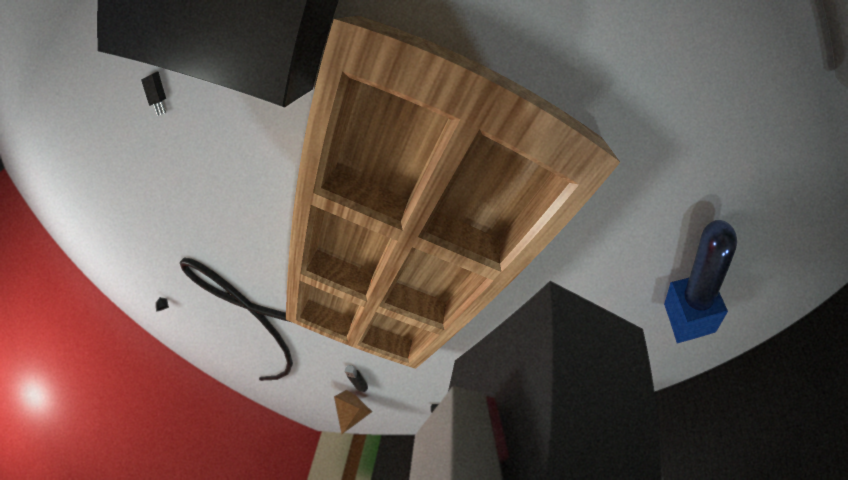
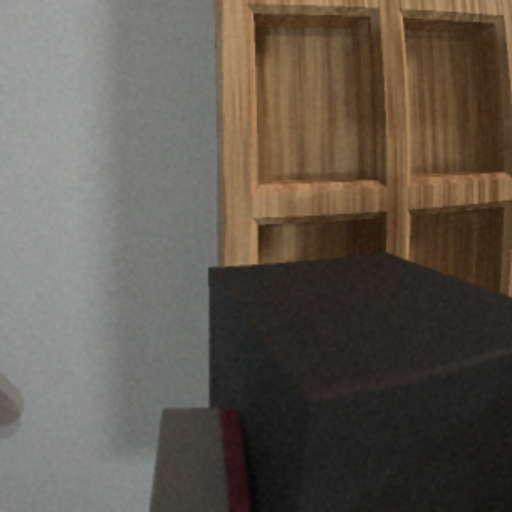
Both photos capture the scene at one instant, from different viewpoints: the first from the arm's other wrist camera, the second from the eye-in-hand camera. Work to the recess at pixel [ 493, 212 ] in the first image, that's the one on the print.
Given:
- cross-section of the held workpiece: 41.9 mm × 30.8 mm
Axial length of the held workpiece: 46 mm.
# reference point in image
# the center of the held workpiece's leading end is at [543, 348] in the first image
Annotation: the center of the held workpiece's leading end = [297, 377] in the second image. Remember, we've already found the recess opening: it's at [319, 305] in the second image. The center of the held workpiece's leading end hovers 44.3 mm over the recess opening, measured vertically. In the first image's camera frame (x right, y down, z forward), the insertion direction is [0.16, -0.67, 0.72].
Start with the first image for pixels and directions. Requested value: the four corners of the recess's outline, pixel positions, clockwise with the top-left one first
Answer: [482, 137], [570, 186], [500, 267], [424, 235]

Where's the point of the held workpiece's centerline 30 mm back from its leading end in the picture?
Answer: [536, 464]

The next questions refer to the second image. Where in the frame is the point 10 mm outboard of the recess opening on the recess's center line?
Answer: [331, 317]

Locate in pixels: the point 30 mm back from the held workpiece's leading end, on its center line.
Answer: [371, 468]

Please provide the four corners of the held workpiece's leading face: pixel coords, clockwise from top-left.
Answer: [210, 269], [382, 254], [365, 457], [210, 482]

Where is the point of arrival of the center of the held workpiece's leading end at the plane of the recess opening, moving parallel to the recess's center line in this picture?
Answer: [256, 305]

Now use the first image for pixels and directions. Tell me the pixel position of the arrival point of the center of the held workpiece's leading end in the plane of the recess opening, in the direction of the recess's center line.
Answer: [531, 234]

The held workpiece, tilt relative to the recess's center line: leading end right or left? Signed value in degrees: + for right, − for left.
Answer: 3.7

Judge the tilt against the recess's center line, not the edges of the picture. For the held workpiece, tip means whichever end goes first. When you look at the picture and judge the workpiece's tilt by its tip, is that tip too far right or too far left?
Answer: The tip is too far right.

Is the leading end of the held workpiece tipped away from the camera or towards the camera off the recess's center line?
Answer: away

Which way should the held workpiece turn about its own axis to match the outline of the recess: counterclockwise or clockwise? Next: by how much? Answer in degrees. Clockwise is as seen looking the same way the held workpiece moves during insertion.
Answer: clockwise, 0.5°

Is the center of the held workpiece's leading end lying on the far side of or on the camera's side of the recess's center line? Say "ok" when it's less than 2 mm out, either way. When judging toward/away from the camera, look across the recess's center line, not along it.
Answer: far side

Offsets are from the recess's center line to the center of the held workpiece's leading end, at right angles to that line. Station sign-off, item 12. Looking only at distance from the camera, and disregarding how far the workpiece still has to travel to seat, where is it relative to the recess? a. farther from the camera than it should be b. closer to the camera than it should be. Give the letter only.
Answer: a
